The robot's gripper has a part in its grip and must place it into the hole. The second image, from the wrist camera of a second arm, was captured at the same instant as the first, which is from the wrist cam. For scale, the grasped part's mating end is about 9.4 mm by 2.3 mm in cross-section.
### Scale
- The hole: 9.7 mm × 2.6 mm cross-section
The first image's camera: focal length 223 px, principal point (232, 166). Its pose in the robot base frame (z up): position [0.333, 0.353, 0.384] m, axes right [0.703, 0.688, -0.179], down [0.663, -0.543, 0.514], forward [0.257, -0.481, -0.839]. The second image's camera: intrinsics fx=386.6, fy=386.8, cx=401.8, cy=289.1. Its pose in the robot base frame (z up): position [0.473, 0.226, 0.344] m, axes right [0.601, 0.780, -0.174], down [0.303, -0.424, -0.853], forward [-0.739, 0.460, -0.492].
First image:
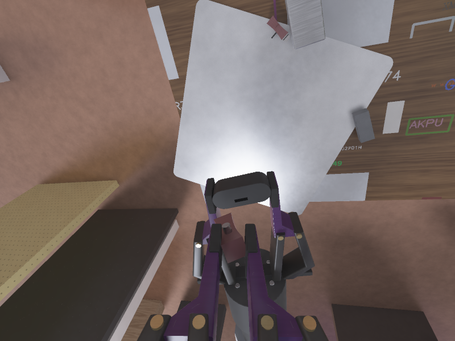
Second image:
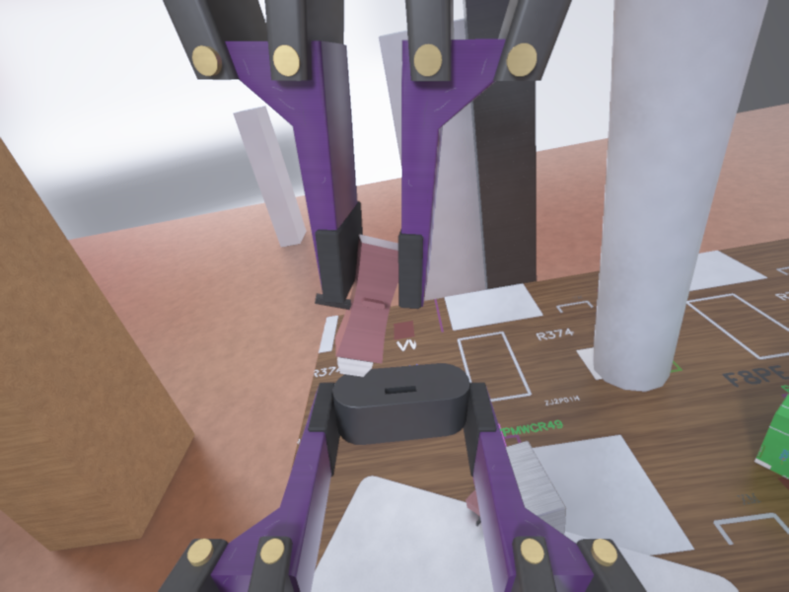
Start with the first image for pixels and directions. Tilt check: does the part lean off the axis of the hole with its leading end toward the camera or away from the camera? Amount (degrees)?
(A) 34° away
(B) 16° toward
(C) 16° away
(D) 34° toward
C

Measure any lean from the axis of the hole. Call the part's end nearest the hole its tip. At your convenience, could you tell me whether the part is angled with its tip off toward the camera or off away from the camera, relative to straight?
Away

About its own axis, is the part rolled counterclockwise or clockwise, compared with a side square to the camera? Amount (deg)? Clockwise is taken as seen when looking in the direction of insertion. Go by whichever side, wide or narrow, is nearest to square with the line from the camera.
0°

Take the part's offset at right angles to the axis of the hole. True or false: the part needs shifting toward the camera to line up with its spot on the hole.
True

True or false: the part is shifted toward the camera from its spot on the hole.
False

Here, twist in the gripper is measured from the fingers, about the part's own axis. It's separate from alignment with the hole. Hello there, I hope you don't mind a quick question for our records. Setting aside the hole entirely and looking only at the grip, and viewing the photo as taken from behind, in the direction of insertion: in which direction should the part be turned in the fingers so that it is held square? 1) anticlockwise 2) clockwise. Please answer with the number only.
2

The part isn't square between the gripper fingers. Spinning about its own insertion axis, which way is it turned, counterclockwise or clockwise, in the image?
counterclockwise

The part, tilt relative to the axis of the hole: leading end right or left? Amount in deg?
left, 12°
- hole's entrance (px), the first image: (241, 199)
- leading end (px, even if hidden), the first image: (223, 218)
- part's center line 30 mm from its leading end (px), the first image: (232, 242)
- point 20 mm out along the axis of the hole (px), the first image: (241, 219)
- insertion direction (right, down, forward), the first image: [0.02, -0.49, 0.87]
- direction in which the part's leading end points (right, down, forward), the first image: [-0.21, -0.23, 0.95]
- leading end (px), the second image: (352, 373)
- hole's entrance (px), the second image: (400, 389)
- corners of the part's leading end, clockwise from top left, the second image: (340, 370), (362, 373), (363, 376), (340, 373)
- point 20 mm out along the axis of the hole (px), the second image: (399, 336)
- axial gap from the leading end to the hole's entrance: 11.6 mm
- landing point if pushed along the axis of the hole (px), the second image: (354, 404)
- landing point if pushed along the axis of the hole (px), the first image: (224, 207)

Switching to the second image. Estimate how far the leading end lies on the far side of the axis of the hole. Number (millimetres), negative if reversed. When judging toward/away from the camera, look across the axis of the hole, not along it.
-4.6

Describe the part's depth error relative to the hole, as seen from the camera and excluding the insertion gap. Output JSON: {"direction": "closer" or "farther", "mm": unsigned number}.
{"direction": "closer", "mm": 4.6}
